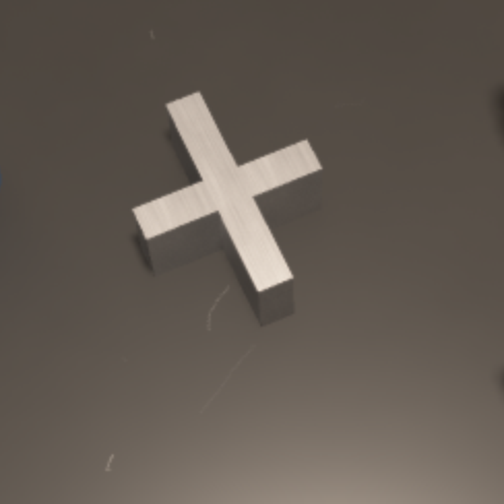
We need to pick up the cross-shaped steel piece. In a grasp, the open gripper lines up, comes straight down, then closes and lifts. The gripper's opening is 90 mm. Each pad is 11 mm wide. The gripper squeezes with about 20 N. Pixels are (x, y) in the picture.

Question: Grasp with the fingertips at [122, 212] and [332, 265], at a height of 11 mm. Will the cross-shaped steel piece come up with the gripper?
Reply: Yes.
